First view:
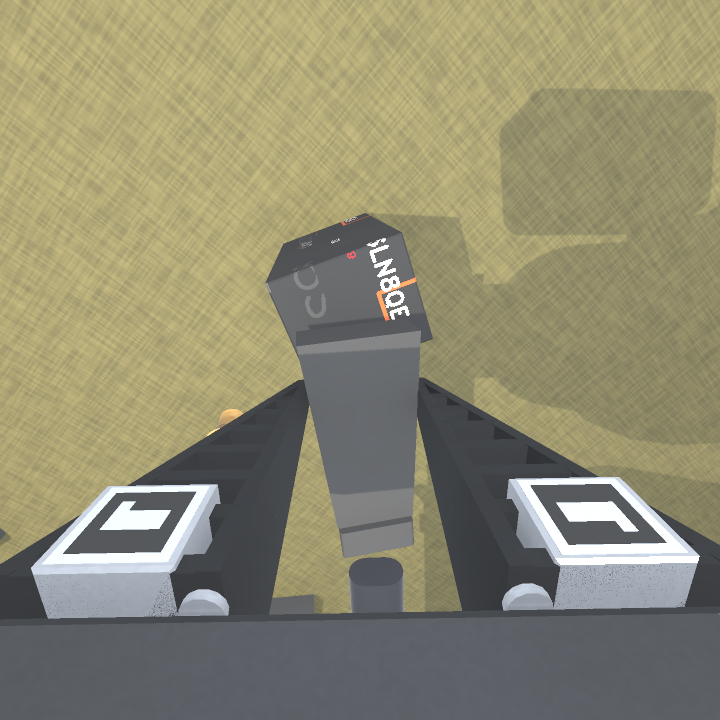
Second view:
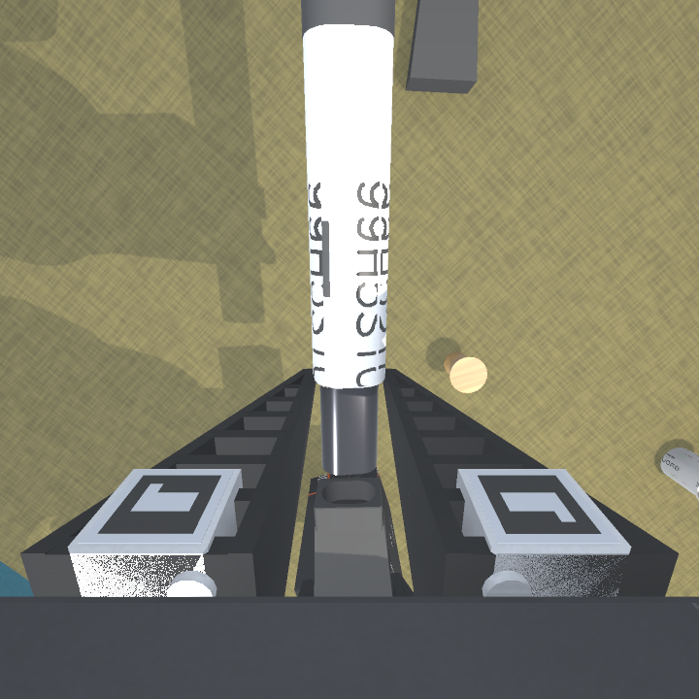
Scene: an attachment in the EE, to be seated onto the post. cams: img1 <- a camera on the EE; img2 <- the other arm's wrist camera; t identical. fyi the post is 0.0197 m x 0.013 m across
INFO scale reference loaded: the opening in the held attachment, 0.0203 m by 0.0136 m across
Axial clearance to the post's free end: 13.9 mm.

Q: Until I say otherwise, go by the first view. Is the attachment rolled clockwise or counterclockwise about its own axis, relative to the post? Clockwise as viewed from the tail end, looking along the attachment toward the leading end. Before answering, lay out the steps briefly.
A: Across its leading end, its midline runs from [340, 540] to [408, 527]
Matched to the post, that would run from [340, 536] to [409, 531]
So it's rolled about 8° counterclockwise
Final answer: Counterclockwise
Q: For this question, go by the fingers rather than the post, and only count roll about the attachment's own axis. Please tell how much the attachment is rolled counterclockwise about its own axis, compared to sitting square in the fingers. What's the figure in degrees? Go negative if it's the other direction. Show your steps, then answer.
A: Across its leading end, its midline runs from [340, 540] to [408, 527]
Square in the fingers, that would run from [340, 536] to [409, 531]
So it's rolled about 9° counterclockwise
Final answer: 9
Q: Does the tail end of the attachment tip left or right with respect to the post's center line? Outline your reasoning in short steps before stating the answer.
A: Leading end at [374, 534]
50 mm back along its center line: [362, 406]
If it were straight, that would be at [369, 406]
The difference has a component of 7.2 px left
At about 3.14 px/mm, that's 7.2 / 3.14 = 2.3 mm
Its tail end leans asin(2.3 / 50) = 3° that way, so its leading end points right
Final answer: Left
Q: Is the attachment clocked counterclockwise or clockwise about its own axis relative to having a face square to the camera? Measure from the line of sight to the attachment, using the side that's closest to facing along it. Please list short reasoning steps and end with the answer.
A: Across its leading end, its midline runs from [340, 540] to [408, 527]
Square to the camera, that would run from [340, 537] to [409, 530]
So it's rolled about 7° counterclockwise
Final answer: Counterclockwise
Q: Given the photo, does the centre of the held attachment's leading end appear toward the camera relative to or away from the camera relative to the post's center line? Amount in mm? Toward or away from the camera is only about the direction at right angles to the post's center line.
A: Away, 2.9 mm
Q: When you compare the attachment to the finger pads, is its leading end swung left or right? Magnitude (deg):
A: Right, 4°
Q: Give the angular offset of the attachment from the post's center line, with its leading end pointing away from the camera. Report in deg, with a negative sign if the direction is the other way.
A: 0
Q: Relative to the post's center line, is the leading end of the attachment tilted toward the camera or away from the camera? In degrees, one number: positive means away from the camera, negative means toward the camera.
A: 0
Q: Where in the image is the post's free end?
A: [375, 571]
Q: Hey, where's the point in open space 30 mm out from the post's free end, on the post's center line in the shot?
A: [373, 501]
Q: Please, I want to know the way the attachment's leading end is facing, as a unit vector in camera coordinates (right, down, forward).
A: [0.09, 0.94, 0.32]
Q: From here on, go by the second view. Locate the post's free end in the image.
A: [349, 463]
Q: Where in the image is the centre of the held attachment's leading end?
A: [348, 491]
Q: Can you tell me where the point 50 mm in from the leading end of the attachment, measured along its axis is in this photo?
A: [354, 594]
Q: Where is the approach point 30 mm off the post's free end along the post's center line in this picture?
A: [349, 532]
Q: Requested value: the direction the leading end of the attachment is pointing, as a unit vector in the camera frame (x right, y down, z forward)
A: [-0.05, -0.95, -0.30]
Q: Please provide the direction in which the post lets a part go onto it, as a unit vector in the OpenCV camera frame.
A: [0.00, -0.96, -0.30]
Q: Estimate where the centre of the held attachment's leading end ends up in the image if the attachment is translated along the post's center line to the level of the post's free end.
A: [348, 459]
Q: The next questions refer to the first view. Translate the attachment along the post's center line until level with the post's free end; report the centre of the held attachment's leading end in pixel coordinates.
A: [375, 564]
